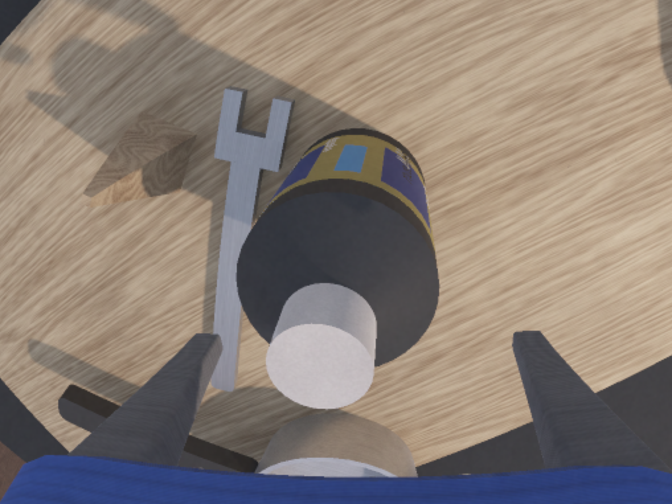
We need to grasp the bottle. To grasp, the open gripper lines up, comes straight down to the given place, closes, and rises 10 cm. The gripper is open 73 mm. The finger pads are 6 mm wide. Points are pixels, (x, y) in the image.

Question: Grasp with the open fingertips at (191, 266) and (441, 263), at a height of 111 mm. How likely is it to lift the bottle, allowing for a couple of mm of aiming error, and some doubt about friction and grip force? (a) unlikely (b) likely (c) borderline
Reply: a
